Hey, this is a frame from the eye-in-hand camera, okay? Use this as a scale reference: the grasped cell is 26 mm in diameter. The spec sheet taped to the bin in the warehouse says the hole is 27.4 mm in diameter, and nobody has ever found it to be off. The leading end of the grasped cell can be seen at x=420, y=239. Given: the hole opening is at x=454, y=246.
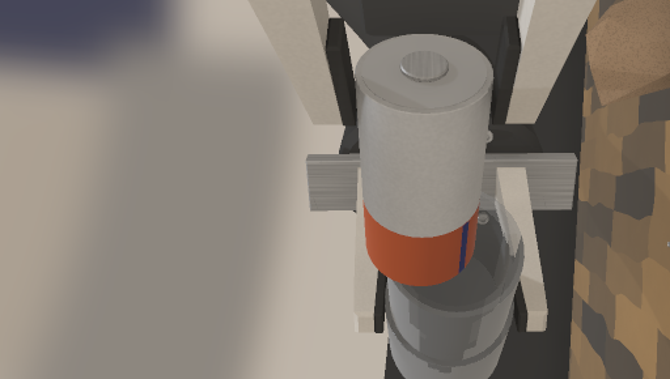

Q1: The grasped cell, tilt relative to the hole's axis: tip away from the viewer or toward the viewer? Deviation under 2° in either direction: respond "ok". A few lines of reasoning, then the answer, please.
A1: Tip at x=420, y=239
50 mm back along its center line: x=424, y=68
If it were straight, that would be at x=420, y=108
The difference has a component of 43.8 px away from the viewer
At about 4.2 px/mm, that's 43.8 / 4.2 = 10.4 mm
Its tail end leans asin(10.4 / 50) = 12° that way, so its tip points toward the viewer
Final answer: toward
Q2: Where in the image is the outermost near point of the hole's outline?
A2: x=452, y=302
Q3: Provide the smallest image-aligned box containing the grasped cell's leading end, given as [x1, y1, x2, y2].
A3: [366, 198, 474, 286]
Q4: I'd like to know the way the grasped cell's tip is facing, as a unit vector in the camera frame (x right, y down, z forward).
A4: [-0.02, 0.80, 0.59]
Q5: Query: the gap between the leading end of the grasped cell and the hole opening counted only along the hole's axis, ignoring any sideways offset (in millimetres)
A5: 2.6 mm
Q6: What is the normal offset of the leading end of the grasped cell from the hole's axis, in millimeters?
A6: 8.2 mm
